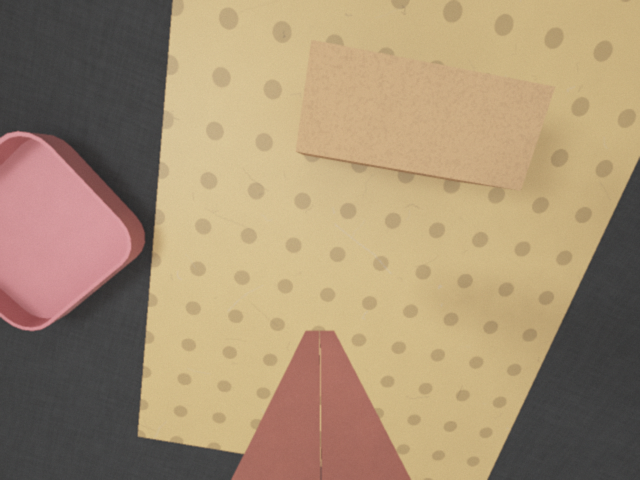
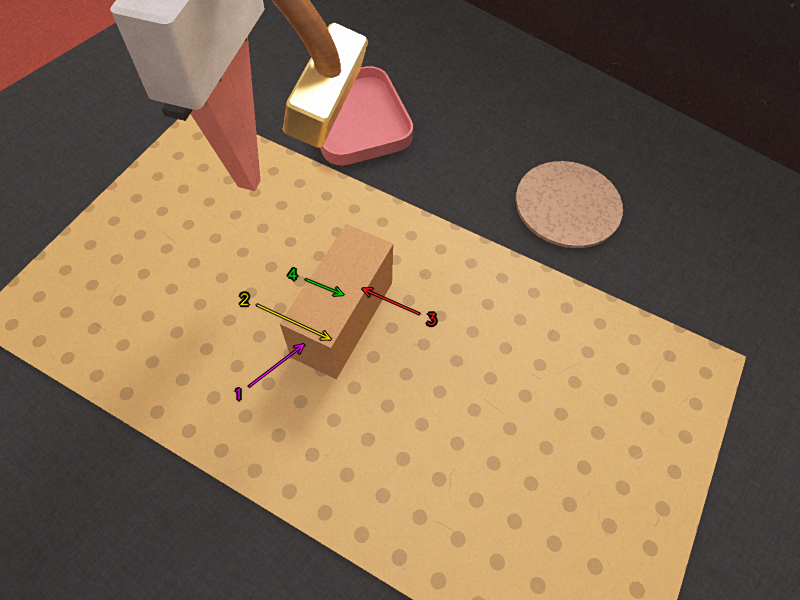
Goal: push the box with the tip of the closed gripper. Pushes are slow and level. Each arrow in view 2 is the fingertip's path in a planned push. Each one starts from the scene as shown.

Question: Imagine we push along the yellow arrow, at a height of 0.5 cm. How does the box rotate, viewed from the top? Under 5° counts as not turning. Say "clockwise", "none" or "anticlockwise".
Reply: anticlockwise

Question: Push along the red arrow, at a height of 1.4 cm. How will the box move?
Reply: It slides, and turns counterclockwise by about 20° (seen from above).
